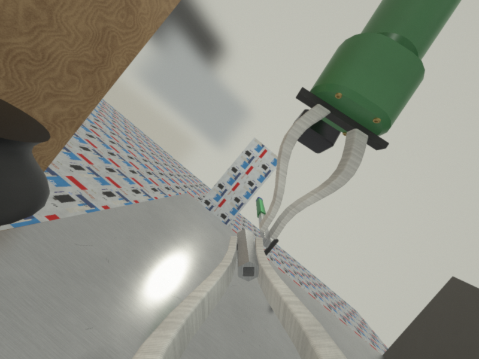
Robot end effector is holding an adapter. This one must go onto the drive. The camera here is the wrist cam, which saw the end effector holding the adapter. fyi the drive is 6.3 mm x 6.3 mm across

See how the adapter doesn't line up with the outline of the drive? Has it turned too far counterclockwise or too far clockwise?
counterclockwise
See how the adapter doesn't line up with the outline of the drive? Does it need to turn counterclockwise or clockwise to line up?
clockwise
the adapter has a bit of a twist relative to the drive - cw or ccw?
ccw
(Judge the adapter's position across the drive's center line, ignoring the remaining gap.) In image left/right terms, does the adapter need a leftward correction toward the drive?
No
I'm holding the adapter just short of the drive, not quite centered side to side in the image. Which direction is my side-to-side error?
Leftward.
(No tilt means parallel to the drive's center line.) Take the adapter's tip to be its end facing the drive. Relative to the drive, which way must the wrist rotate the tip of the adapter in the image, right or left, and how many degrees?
Right, 6.4 degrees
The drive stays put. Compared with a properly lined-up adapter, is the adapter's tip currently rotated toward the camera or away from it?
The tip is rotated 8.8° toward the camera.
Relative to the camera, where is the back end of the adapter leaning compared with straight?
Away from the camera
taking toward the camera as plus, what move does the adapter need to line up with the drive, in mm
-6.3 mm
